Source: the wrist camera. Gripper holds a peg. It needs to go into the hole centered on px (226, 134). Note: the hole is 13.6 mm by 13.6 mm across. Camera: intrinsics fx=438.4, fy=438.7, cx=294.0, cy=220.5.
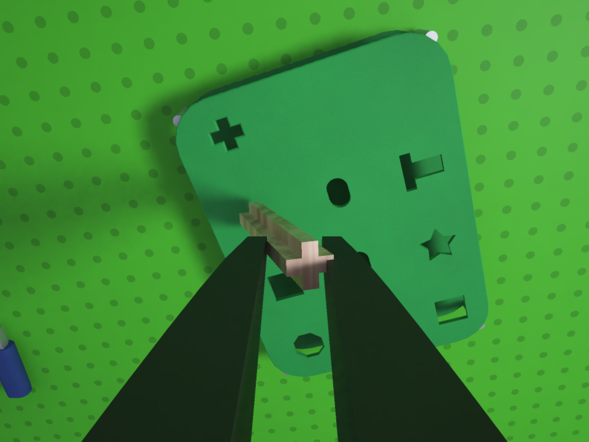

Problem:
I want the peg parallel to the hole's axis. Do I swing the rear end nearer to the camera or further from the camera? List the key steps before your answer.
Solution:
Tip at [254, 216]
50 mm back along its center line: [282, 241]
If it were straight, that would be at [242, 280]
The difference has a component of 43.3 px nearer to the camera
At about 2.6 px/mm, that's 43.3 / 2.6 = 16.7 mm
Its rear end leans asin(16.7 / 50) = 20° that way, so its tip points further from the camera
Answer: further

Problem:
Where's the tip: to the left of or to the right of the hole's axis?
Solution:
right

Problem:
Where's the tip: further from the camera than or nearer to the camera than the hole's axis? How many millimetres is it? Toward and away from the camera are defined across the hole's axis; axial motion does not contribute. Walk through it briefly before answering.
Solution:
Tip at [254, 216], hole at [226, 134]
Gap along the axis ≈ 7.3 mm
Pushed straight in, it lands at [255, 210]
Its miss has a component of 62.1 px further from the camera
Scale that way ≈ 2.15 px/mm
Offset = 62.1 / 2.15 = 28.9 mm
Answer: further, 28.9 mm

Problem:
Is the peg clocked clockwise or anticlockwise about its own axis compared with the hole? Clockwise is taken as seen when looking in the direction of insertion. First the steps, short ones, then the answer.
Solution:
Across its tip, its midline runs from [239, 218] to [269, 215]
Matched to the hole, that would run from [240, 222] to [268, 211]
So it's rolled about 18° clockwise
Answer: clockwise

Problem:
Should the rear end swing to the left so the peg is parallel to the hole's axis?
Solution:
yes

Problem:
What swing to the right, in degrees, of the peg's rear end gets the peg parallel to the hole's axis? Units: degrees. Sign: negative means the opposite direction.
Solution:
-10

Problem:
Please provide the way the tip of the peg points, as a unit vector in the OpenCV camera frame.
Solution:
[-0.27, -0.17, 0.95]

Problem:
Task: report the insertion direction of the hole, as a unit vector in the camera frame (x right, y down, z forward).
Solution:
[0.00, -0.43, 0.90]

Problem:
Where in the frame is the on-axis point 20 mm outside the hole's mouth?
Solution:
[219, 148]

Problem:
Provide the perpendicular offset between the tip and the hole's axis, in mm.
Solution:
36.4 mm
